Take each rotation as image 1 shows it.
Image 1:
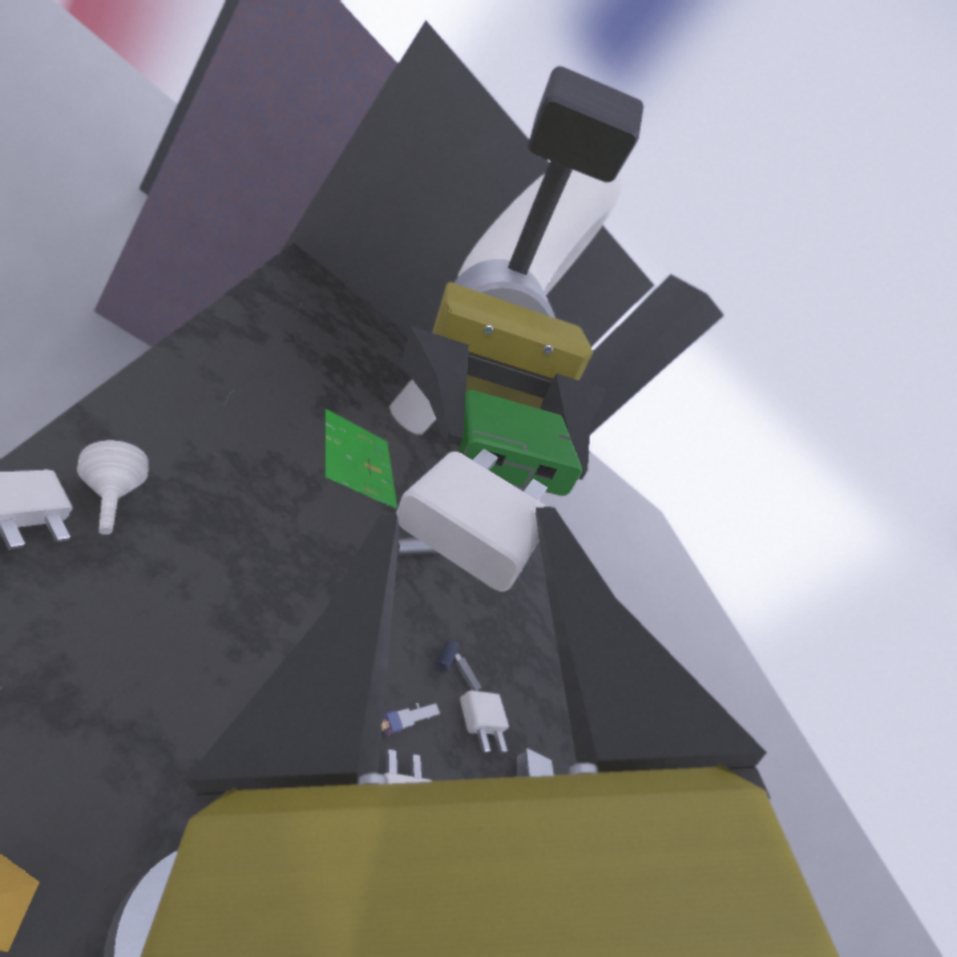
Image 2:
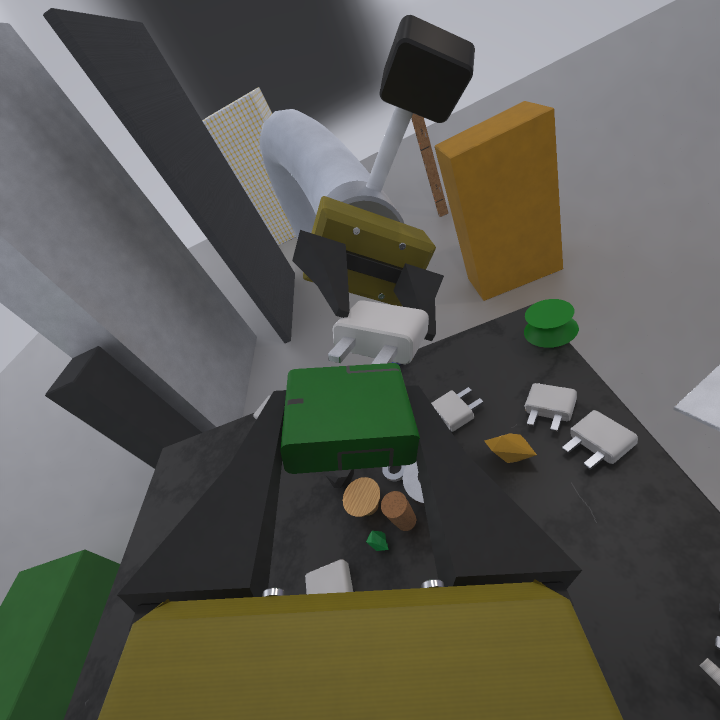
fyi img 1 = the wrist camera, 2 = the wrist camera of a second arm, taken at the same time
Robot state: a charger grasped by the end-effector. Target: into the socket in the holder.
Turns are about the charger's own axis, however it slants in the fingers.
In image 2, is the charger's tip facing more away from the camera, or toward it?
toward

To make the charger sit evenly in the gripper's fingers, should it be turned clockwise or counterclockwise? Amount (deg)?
counterclockwise, 23 deg

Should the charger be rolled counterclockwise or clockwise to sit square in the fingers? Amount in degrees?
counterclockwise, 23 deg
